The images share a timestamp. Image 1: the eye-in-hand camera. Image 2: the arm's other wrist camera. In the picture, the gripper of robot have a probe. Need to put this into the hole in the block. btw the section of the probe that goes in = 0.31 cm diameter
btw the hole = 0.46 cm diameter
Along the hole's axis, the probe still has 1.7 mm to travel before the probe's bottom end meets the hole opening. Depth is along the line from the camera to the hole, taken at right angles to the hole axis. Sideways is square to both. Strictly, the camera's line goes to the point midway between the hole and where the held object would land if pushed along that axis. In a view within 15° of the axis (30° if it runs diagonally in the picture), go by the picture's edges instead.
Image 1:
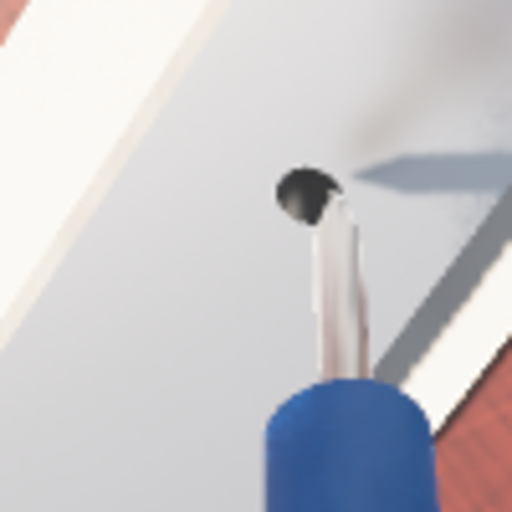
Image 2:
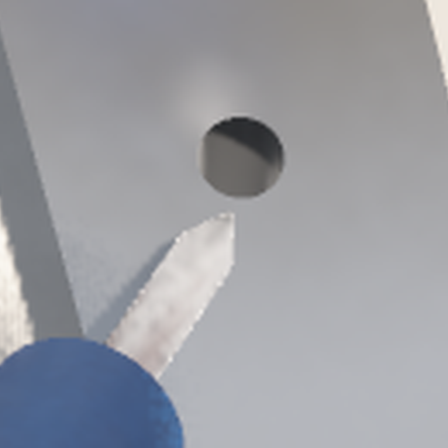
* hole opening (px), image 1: [309, 196]
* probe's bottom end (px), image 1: [335, 193]
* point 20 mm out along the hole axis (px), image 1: [245, 375]
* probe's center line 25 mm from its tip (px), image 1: [349, 461]
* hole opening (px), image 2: [240, 157]
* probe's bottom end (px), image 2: [230, 215]
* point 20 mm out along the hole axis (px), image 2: [212, 315]
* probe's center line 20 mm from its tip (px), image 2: [104, 400]
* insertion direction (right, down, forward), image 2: [0.05, -0.27, 0.96]
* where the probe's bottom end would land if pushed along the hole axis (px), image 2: [232, 202]
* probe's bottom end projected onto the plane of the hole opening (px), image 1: [339, 179]
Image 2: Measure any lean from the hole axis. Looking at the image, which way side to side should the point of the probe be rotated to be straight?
Left
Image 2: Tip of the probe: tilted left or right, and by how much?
Right by 12°
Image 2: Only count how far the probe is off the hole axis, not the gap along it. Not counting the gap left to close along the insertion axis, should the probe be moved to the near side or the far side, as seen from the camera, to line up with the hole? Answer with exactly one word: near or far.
near
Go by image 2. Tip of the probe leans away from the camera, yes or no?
No
